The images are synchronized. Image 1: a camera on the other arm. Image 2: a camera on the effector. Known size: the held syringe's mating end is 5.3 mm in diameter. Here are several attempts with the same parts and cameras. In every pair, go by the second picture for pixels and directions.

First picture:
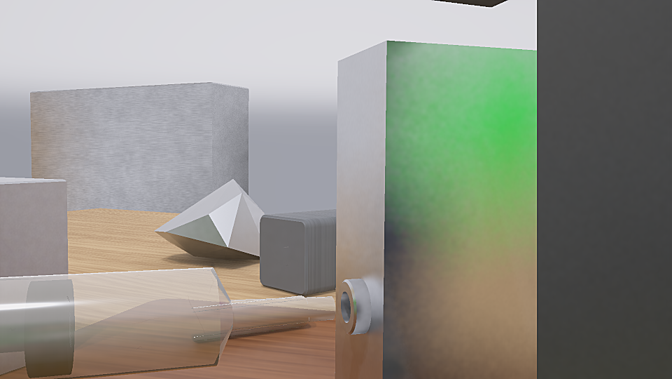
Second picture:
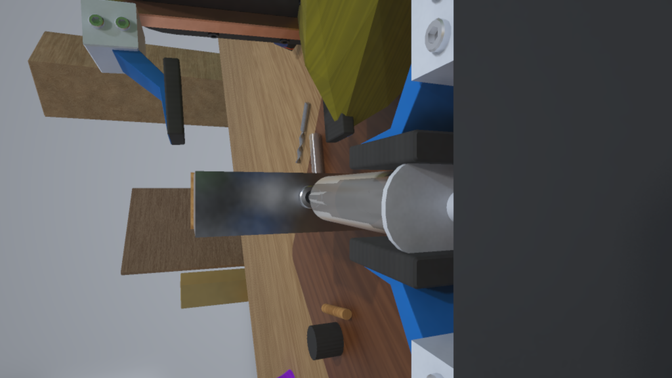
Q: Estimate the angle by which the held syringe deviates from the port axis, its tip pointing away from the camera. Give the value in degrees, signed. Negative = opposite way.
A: 0

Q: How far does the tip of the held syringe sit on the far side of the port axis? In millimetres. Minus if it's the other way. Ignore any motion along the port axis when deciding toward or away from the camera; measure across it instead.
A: 0.0

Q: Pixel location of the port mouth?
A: (311, 197)

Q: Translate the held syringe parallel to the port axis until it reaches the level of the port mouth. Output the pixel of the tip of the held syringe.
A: (311, 197)

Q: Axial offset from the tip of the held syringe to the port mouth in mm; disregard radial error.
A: 2.7 mm

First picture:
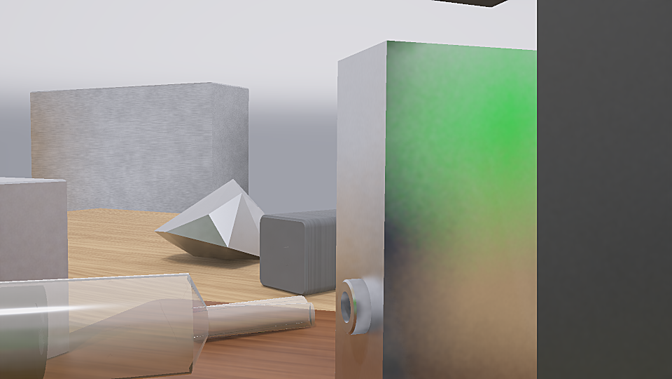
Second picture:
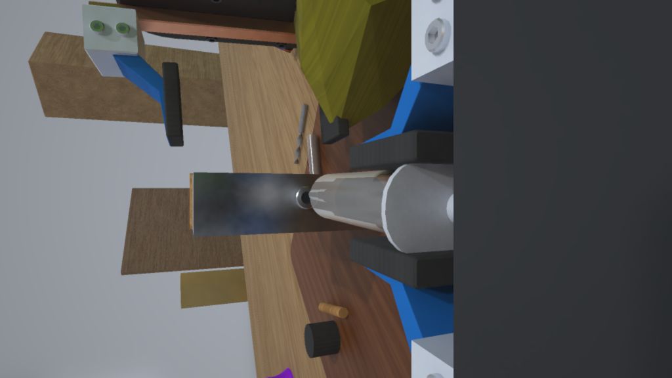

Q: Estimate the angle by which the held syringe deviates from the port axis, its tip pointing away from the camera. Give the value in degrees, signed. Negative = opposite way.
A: 0

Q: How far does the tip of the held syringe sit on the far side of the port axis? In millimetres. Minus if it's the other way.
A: +0.5

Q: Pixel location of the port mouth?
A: (307, 197)

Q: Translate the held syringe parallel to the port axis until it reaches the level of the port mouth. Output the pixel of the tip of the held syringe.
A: (308, 194)

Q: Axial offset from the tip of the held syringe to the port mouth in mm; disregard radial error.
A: 7.0 mm
